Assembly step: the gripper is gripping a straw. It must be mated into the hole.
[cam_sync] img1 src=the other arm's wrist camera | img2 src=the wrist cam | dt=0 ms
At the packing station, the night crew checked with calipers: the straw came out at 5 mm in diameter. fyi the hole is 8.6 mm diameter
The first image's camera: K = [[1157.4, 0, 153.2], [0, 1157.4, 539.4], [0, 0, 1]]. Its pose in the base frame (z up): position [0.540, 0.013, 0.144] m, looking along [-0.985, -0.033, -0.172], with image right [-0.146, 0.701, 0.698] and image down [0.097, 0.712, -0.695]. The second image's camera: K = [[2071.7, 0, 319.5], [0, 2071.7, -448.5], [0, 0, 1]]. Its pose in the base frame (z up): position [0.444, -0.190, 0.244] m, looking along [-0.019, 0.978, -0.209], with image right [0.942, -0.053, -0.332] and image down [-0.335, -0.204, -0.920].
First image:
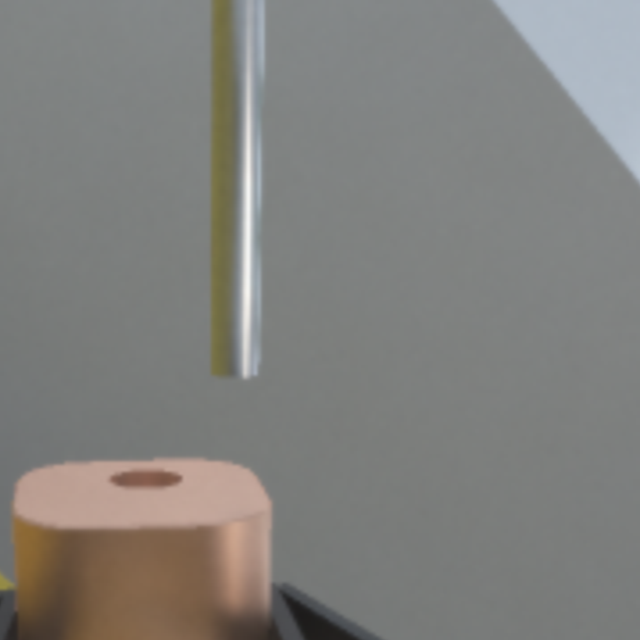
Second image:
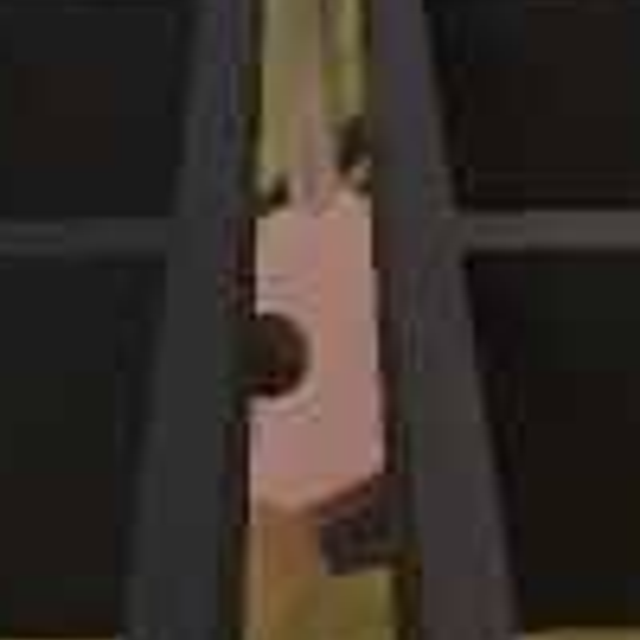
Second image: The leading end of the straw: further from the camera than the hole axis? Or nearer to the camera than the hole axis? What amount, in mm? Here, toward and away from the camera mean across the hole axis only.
Further, 12.2 mm
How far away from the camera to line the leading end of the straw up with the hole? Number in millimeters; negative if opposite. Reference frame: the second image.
-12.2
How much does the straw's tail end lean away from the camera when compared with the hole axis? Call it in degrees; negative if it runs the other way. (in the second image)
0
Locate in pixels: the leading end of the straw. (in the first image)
(234, 373)
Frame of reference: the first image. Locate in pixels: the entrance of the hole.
(146, 479)
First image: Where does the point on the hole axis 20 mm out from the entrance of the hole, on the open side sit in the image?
(143, 304)
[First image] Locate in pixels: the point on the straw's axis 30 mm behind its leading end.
(236, 65)
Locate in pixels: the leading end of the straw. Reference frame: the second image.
(313, 190)
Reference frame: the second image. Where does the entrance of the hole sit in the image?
(268, 355)
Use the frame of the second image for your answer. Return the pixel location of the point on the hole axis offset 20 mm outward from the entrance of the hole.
(264, 299)
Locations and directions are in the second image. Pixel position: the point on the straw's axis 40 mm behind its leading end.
(311, 36)
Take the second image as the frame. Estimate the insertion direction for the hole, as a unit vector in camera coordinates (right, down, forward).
[0.00, 0.58, 0.81]
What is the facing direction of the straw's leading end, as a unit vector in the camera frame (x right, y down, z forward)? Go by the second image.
[0.00, 0.58, 0.81]
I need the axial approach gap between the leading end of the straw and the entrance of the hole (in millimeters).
13.8 mm
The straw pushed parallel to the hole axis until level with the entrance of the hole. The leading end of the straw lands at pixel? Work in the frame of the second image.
(314, 233)
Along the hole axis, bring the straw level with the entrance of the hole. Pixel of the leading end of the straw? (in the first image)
(233, 499)
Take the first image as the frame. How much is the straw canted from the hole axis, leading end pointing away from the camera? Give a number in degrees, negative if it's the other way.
0
